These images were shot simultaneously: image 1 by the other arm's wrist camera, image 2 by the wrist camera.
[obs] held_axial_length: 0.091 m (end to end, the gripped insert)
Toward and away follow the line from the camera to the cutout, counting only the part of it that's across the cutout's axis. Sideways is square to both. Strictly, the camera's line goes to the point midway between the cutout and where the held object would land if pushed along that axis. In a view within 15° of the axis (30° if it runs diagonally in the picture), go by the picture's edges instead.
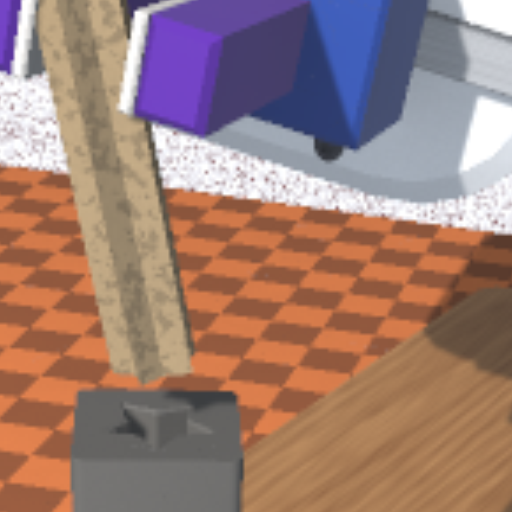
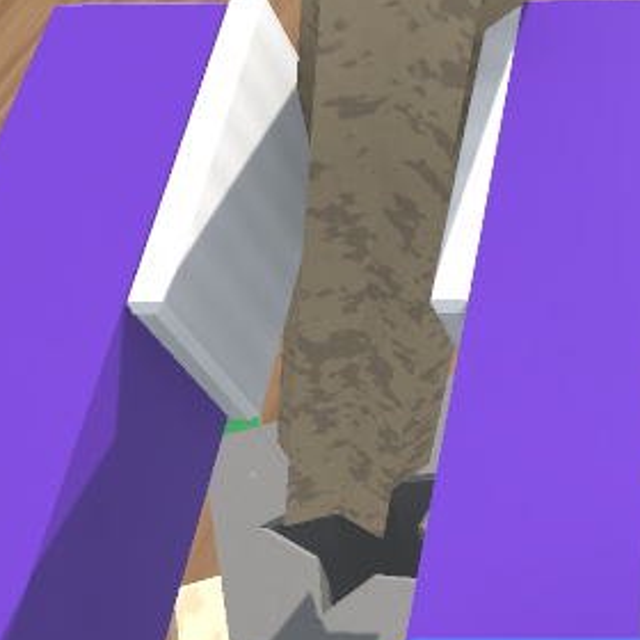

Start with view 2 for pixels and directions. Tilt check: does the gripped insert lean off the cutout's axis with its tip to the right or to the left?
left
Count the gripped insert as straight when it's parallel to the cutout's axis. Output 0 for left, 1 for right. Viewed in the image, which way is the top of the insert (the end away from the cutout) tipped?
1
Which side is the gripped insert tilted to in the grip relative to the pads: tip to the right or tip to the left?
left
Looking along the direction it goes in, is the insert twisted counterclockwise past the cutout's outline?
No.
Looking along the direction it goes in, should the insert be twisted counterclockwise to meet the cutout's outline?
Yes.
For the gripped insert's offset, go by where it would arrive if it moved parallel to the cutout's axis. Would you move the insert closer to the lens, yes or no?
Yes
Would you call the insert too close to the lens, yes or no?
No
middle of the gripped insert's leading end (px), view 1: [158, 367]
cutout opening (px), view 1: [157, 423]
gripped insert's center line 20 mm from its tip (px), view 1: [129, 230]
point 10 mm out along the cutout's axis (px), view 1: [157, 358]
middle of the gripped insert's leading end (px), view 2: [348, 474]
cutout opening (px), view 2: [364, 526]
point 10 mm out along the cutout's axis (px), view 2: [348, 475]
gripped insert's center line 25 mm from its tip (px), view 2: [371, 302]
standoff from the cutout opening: 8.9 mm
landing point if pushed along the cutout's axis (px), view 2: [362, 518]
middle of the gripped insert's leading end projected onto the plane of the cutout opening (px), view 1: [157, 425]
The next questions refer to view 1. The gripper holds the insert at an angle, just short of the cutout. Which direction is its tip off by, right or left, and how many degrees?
Right, 11 degrees
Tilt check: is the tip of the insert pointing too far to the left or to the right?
right
